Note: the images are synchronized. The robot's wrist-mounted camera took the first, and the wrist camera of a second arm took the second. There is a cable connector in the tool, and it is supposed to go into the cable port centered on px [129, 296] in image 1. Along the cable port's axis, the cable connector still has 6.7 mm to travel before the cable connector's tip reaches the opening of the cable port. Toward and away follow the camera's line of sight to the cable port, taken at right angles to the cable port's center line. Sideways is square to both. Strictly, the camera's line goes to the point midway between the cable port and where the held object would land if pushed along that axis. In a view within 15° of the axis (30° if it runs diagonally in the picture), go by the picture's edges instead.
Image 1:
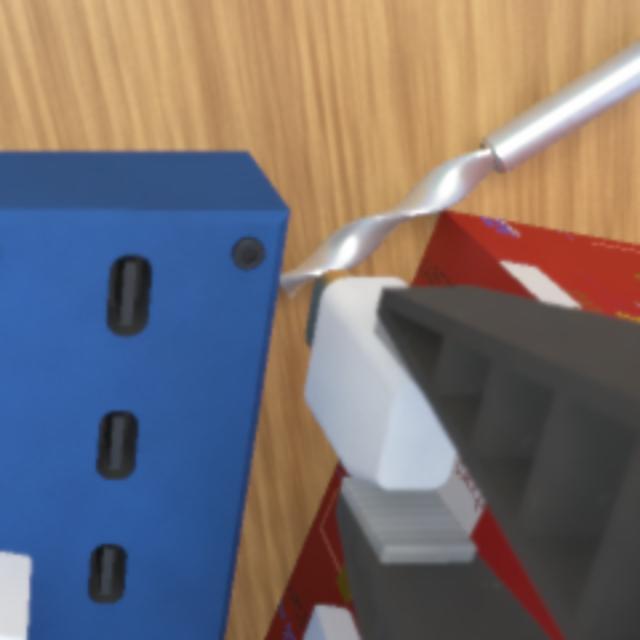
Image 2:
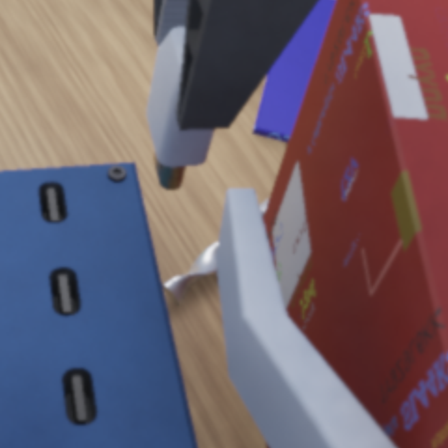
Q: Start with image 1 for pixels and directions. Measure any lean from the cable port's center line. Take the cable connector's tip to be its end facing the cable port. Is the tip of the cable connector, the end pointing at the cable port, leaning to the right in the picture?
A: No
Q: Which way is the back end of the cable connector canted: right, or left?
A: It's canted right.
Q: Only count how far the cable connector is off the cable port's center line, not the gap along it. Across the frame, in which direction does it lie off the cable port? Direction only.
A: right
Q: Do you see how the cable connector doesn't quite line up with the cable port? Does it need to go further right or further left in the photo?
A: It needs to go further left.
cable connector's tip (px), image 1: (328, 309)
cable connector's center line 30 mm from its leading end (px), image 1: (406, 414)
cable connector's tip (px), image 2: (167, 171)
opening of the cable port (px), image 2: (52, 202)
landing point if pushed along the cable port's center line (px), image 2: (163, 190)
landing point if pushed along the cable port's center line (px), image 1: (316, 290)
